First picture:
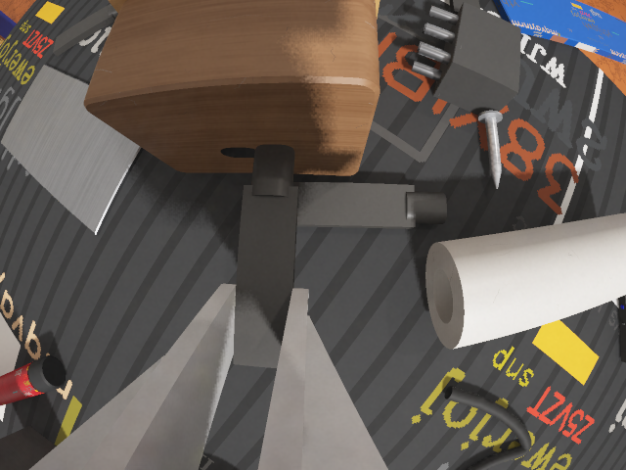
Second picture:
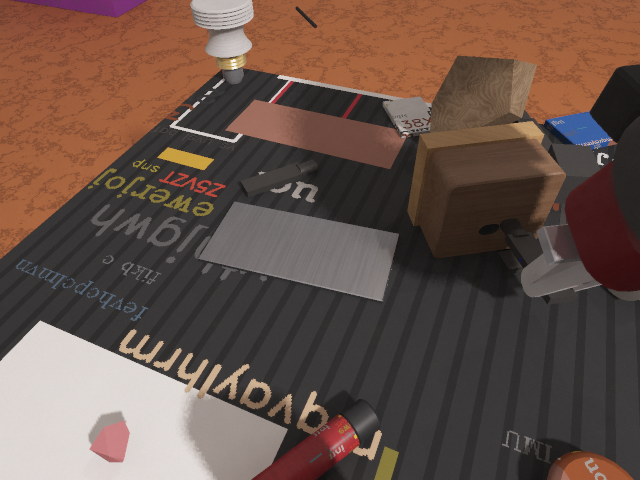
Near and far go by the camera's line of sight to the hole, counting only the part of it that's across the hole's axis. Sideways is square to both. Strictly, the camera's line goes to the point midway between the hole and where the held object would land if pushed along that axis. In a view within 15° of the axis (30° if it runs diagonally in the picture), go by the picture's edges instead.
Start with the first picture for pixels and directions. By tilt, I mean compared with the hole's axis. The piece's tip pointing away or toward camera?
away
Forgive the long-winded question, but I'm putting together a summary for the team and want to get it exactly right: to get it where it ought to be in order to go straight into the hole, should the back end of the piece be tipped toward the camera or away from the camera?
Away
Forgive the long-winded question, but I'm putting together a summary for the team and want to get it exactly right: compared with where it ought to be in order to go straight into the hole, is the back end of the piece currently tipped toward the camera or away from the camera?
Toward
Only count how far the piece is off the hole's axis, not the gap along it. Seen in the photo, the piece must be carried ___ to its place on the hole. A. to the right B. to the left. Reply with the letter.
B
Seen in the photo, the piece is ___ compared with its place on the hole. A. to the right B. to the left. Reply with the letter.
A
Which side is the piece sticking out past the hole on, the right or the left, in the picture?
right
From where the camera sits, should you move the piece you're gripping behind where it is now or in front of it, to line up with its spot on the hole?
Behind
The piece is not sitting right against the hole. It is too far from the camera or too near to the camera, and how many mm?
Too near to the camera, by 6.3 mm.
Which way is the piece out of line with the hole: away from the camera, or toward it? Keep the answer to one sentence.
It is out of line toward the camera.
